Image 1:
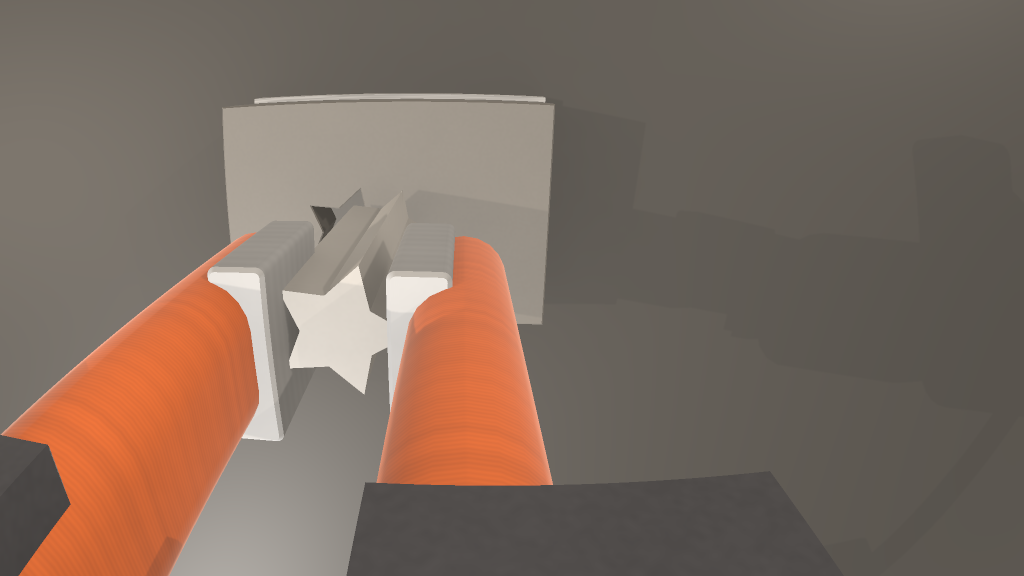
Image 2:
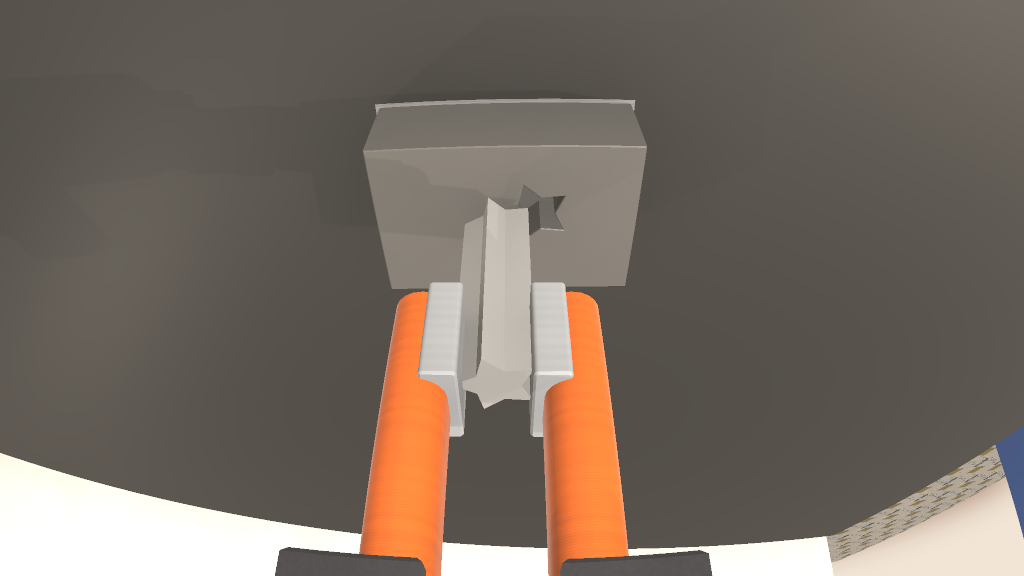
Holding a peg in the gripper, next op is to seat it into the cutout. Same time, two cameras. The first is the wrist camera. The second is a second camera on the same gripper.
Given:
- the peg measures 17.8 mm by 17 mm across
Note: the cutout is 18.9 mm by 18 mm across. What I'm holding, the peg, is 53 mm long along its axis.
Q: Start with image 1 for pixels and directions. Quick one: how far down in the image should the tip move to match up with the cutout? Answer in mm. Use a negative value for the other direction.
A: +0.6
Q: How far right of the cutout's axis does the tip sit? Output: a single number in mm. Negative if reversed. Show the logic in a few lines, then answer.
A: Tip at (388, 231), cutout at (347, 232)
Gap along the axis ≈ 3.1 mm
Pushed straight in, it lands at (390, 227)
Its miss has a component of 43.1 px right
Scale that way ≈ 4.47 px/mm
Offset = 43.1 / 4.47 = 9.6 mm
=> +9.6
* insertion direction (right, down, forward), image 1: [-0.07, -0.34, 0.94]
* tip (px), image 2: (499, 224)
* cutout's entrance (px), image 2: (534, 213)
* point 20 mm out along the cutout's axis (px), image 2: (537, 263)
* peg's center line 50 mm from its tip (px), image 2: (496, 374)
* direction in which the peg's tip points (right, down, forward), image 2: [0.00, -0.71, 0.70]
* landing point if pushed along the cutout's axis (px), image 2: (499, 217)
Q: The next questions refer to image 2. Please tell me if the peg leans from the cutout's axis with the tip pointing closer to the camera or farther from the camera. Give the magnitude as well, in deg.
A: 0 degrees
